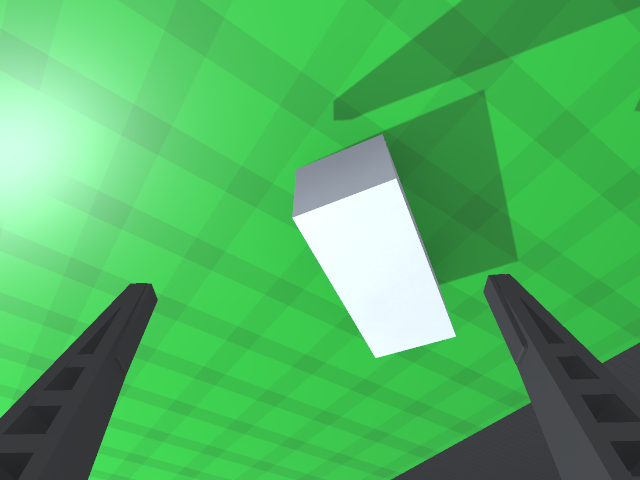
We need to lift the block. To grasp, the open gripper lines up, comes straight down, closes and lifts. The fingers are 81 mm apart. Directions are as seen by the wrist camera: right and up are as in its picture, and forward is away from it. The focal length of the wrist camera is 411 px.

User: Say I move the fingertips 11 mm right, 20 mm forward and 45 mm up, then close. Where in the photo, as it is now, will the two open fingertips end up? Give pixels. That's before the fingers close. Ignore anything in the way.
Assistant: (221, 130) and (496, 121)

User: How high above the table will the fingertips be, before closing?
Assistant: 10 mm

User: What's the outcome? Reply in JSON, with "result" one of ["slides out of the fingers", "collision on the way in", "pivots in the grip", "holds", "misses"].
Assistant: {"result": "misses"}
